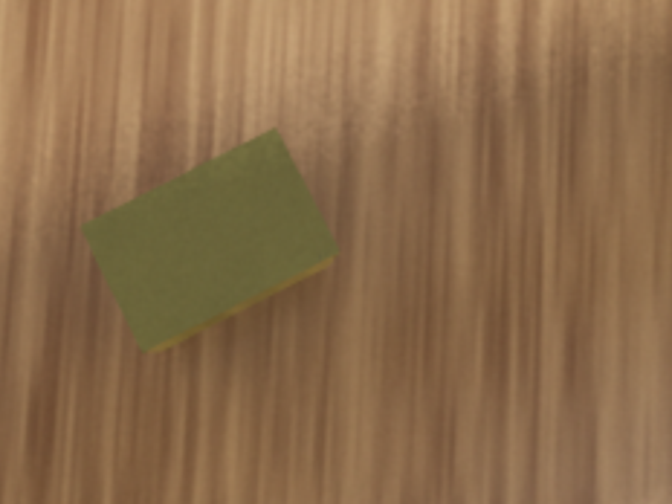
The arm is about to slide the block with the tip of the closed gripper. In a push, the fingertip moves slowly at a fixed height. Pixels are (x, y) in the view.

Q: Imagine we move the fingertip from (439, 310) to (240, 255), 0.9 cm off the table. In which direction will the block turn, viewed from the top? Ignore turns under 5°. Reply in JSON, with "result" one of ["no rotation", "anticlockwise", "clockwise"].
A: {"result": "anticlockwise"}
